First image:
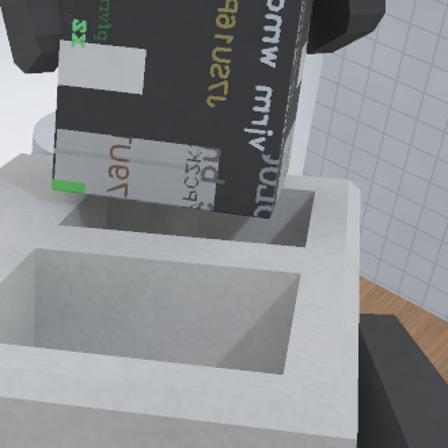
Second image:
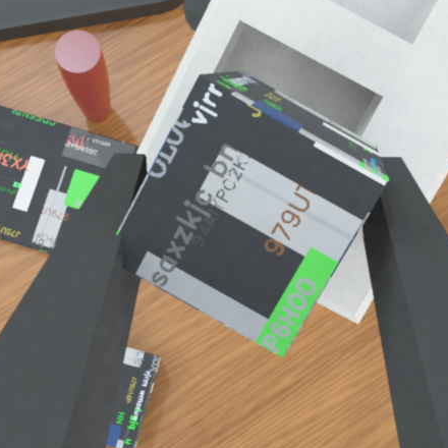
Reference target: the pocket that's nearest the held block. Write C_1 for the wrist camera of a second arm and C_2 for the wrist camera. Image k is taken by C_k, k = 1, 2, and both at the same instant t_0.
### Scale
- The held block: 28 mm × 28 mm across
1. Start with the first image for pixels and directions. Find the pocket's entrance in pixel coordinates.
(195, 206)
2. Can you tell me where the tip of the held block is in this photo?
(177, 180)
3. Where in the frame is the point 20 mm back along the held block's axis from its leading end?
(193, 27)
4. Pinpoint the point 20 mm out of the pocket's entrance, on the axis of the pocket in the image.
(207, 47)
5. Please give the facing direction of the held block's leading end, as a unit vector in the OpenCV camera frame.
[-0.08, 0.90, 0.42]
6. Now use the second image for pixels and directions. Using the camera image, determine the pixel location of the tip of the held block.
(272, 174)
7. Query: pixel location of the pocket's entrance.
(273, 130)
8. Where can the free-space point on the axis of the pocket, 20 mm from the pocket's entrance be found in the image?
(267, 143)
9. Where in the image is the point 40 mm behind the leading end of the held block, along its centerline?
(248, 211)
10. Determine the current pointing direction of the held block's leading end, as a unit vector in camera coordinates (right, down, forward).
[0.12, -0.20, 0.97]
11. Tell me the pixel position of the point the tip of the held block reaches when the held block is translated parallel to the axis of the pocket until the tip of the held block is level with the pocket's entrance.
(272, 173)
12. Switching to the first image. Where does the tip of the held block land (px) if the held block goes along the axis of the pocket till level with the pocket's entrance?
(176, 192)
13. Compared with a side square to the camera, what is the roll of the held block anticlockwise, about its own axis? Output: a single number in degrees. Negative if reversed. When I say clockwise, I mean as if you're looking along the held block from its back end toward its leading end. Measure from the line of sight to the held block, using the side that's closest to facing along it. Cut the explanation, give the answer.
-8
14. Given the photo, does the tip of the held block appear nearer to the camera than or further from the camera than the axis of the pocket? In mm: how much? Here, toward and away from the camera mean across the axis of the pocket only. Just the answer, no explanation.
Further, 7.5 mm
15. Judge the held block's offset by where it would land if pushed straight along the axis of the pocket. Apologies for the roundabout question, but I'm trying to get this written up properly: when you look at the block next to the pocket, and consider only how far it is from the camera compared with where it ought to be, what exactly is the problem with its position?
It's too far from the camera
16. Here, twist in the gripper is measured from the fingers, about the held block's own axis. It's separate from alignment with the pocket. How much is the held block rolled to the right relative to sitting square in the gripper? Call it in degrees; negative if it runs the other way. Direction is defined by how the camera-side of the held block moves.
-28
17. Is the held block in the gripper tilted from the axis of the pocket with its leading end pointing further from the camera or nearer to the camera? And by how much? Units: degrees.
Further, 1 degree
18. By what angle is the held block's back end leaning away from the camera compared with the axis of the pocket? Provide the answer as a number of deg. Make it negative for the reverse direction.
-1
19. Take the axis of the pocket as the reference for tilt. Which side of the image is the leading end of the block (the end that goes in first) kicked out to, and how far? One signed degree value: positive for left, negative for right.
2°
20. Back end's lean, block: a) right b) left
a
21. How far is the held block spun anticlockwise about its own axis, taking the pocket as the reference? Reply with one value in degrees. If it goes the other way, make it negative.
-1
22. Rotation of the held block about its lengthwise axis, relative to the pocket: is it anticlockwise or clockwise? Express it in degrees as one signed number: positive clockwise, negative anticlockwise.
+1
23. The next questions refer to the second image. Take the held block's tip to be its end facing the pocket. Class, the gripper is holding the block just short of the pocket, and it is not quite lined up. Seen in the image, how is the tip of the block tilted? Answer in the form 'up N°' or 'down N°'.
down 2°
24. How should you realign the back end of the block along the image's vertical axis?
Tilt it down
